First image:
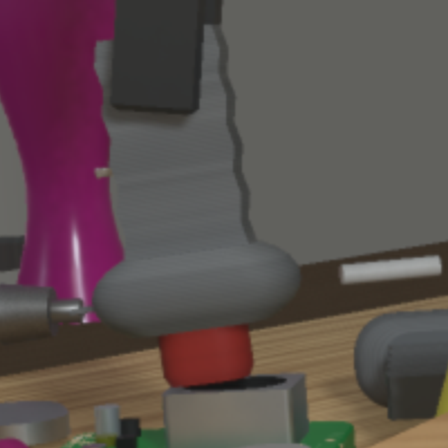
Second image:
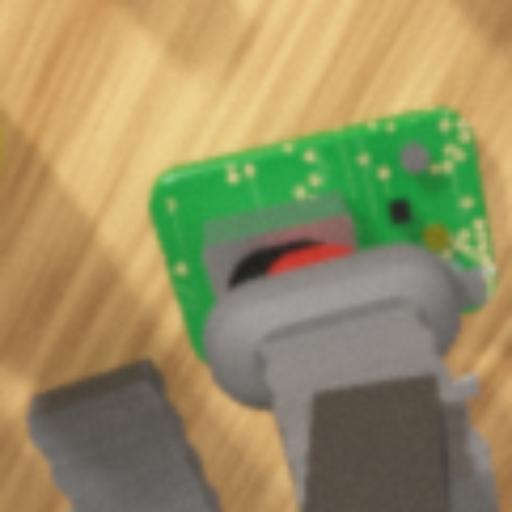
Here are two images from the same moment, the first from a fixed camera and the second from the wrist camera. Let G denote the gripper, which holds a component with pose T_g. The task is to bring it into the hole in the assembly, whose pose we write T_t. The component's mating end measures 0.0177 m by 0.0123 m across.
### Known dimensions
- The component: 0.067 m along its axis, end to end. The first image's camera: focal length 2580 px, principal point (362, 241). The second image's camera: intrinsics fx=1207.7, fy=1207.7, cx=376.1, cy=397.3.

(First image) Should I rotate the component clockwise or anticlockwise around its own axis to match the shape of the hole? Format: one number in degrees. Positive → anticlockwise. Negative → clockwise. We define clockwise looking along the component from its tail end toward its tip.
0
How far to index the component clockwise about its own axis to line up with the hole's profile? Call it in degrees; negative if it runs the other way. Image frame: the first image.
0
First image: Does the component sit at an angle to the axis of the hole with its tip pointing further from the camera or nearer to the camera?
nearer
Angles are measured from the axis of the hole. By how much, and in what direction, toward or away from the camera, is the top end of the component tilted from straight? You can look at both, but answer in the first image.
4° away from the camera
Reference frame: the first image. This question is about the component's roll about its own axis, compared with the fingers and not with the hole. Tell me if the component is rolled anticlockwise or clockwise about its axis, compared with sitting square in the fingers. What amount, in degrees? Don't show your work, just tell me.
0°
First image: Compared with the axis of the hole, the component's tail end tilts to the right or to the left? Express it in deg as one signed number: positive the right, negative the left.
-4
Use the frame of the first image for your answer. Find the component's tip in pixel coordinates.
(210, 380)
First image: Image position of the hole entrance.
(234, 383)
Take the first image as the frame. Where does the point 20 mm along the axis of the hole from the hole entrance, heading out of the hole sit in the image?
(226, 280)
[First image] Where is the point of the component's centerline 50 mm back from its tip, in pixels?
(171, 122)
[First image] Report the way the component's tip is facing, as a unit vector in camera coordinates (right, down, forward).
[0.15, 0.99, 0.04]
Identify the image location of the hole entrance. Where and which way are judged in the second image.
(288, 284)
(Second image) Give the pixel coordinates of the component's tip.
(315, 277)
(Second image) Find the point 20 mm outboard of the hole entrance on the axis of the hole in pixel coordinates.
(295, 338)
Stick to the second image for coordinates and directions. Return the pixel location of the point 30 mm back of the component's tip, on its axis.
(349, 367)
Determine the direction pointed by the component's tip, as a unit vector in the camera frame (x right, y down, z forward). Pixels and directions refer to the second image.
[-0.21, -0.52, 0.83]
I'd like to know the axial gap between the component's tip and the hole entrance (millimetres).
0.9 mm
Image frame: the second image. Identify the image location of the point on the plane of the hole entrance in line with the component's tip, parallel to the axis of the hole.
(314, 275)
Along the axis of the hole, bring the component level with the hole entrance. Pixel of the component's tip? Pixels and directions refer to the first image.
(210, 385)
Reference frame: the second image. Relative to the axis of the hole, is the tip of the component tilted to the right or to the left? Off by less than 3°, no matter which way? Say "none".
left
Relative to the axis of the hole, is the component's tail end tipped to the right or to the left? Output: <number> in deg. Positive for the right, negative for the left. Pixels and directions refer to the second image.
5
